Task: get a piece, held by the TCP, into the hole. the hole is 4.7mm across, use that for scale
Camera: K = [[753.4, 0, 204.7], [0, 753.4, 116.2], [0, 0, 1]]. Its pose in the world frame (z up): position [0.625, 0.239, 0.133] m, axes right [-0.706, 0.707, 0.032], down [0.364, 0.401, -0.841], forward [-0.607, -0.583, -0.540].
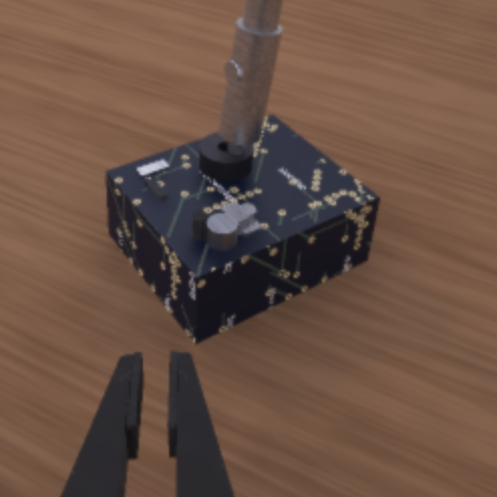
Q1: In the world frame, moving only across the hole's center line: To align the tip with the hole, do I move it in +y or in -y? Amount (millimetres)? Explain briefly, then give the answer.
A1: Move right ≈ -2.4 mm, along [-0.66, 0.75, 0.00]
Move away from the camera ≈ 1.8 mm, along [-0.75, -0.66, 0.00]
y: -2.4 × 0.75 + 1.8 × -0.66 = -3.0 mm
So: -y, 3.0 mm
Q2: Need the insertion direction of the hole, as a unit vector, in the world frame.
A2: [0.00, 0.00, -1.00]
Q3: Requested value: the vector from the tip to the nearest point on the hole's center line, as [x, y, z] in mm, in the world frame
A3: [0.2, -3.0, 0.0]
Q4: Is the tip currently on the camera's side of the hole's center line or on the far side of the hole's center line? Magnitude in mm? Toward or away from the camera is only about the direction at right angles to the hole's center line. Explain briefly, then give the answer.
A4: Tip at [236, 150], hole at [226, 146]
Gap along the axis ≈ 0.4 mm
Pushed straight in, it lands at [236, 151]
Its miss has a component of 4.3 px towards the camera
Scale that way ≈ 2.34 px/mm
Offset = 4.3 / 2.34 = 1.8 mm
So: Camera's side, 1.8 mm
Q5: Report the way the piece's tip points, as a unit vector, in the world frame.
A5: [0.11, -0.04, -0.99]
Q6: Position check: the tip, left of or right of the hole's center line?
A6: Right
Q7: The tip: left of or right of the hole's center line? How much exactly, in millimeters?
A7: Right, 2.4 mm
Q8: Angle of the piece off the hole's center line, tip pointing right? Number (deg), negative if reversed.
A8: -6
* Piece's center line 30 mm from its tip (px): [257, 38]
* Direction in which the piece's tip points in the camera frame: [-0.14, 0.86, 0.49]
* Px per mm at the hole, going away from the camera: 2.3
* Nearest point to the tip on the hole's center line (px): [226, 145]
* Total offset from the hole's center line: 3.0 mm
